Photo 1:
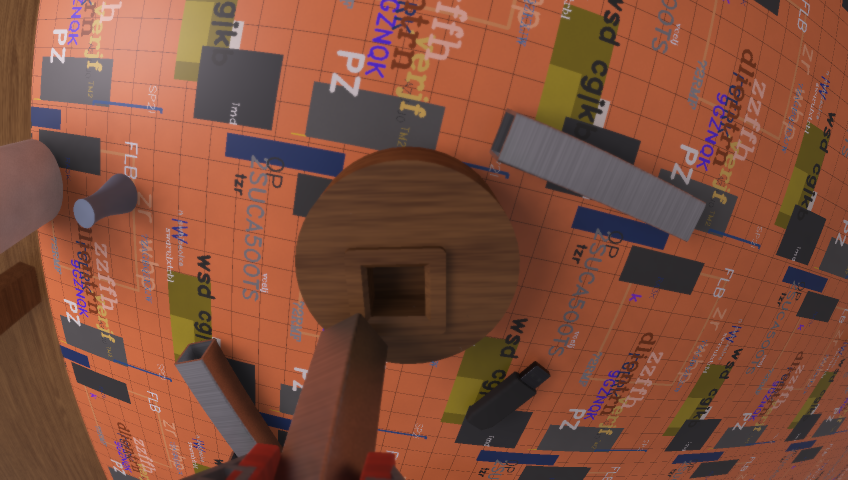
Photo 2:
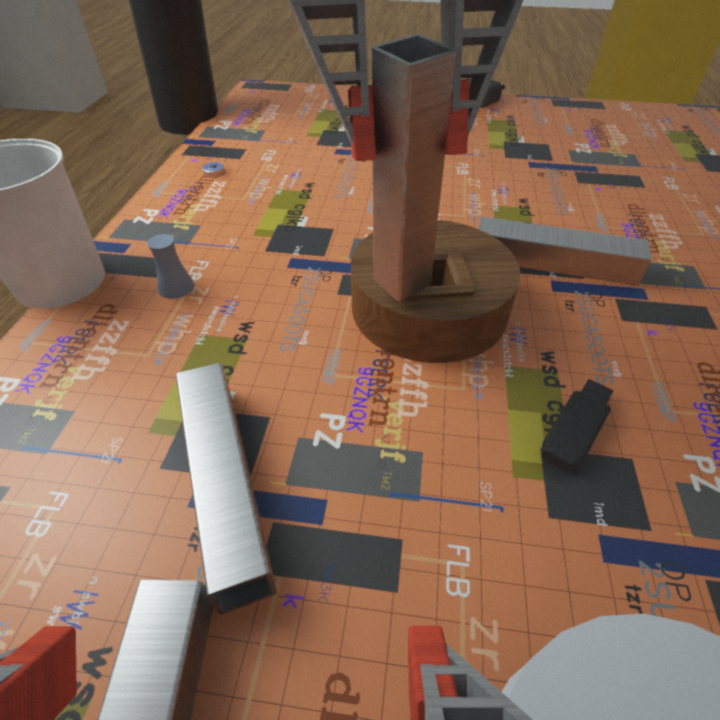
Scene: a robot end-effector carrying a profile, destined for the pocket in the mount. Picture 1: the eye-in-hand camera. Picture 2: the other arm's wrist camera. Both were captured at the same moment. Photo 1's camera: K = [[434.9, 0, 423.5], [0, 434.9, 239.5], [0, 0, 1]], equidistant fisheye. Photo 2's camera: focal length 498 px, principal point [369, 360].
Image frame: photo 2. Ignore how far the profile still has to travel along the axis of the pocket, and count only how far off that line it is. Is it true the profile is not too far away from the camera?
Yes

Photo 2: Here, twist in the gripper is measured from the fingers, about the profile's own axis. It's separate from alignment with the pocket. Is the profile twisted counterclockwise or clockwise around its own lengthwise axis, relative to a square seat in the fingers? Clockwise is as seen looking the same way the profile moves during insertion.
Counterclockwise

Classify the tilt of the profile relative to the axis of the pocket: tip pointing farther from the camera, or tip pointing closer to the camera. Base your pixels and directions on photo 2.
Farther

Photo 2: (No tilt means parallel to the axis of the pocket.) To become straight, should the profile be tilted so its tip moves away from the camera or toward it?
It should be tilted so its tip moves toward the camera.

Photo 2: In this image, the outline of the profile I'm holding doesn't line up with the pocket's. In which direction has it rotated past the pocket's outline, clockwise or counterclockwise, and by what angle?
Counterclockwise, 30.5°.

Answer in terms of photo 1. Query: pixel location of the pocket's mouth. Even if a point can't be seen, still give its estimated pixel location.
[396, 294]

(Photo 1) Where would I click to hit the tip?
[354, 340]

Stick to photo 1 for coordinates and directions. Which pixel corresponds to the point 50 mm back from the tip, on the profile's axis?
[331, 440]

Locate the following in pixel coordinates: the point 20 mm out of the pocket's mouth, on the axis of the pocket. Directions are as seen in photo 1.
[394, 323]

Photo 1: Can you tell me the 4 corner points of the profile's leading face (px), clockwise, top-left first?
[319, 332], [359, 311], [389, 347], [349, 366]

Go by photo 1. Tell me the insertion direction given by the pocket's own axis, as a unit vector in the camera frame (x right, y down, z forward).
[-0.01, -0.37, 0.93]

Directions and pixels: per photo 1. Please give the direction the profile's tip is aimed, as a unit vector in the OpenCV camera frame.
[0.01, -0.43, 0.90]

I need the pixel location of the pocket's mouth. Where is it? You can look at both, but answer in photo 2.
[430, 270]

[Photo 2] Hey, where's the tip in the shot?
[402, 281]

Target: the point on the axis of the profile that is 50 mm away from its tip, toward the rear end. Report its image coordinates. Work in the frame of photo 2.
[407, 184]

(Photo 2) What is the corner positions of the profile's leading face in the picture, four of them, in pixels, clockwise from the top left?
[372, 278], [405, 262], [432, 284], [398, 302]

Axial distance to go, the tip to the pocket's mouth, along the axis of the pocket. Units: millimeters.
6.7 mm

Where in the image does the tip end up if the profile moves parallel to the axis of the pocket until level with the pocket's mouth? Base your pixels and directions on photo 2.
[401, 292]

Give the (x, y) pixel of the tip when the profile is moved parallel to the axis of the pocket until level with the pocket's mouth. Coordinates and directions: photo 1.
[356, 330]

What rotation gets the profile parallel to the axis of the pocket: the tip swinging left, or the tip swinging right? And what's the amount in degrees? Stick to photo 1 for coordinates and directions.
Left, 0.7 degrees
